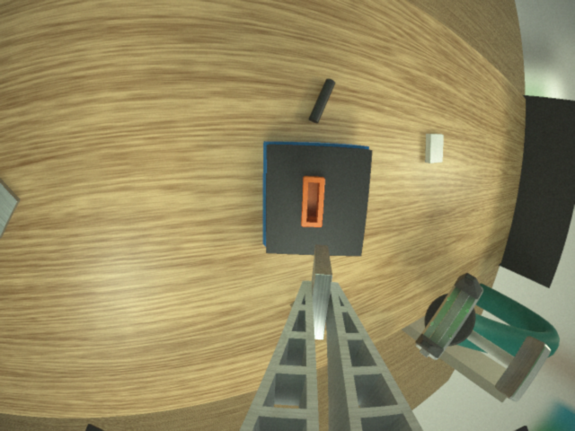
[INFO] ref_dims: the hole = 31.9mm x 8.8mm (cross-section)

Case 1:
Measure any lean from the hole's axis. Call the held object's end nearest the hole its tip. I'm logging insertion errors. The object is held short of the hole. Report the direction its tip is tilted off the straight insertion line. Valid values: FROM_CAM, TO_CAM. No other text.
FROM_CAM
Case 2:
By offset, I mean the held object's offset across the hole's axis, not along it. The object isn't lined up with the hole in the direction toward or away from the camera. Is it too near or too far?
Too far
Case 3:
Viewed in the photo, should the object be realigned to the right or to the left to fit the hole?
Right
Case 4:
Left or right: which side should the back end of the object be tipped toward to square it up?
Right
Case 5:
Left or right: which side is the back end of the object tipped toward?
Left
